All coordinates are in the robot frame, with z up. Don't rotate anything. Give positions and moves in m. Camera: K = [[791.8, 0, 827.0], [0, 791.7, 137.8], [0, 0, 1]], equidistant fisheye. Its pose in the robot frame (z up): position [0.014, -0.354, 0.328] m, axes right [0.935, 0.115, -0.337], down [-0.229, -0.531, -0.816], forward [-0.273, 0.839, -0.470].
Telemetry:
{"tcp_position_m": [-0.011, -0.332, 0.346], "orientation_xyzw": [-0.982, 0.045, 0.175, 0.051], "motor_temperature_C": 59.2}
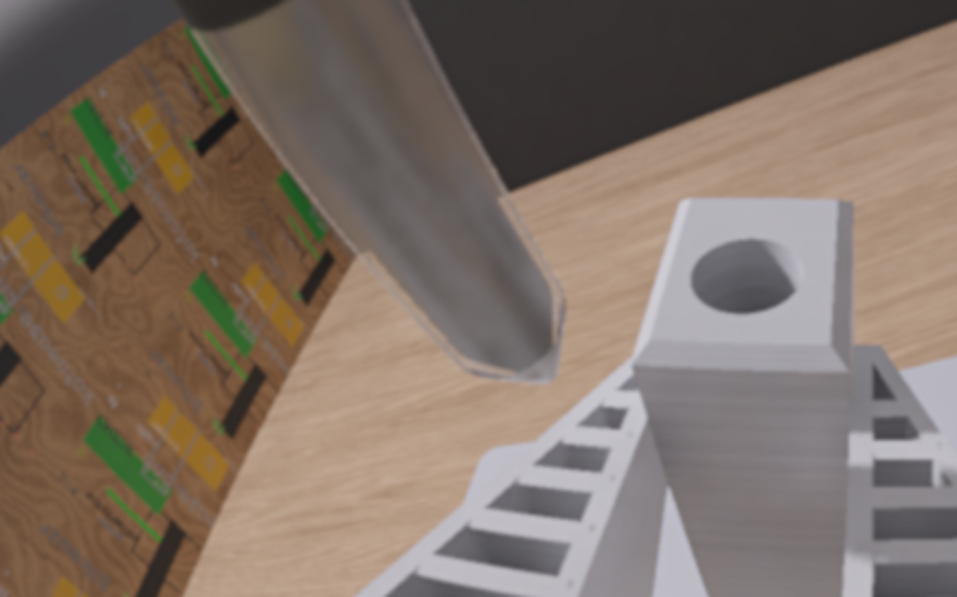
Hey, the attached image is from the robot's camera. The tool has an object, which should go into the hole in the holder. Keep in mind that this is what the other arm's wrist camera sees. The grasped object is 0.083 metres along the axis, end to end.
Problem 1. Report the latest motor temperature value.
59.2 C
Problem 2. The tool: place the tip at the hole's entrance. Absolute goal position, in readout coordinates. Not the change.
[0.001, -0.316, 0.340]
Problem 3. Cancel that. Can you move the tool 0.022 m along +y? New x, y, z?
[-0.011, -0.310, 0.346]
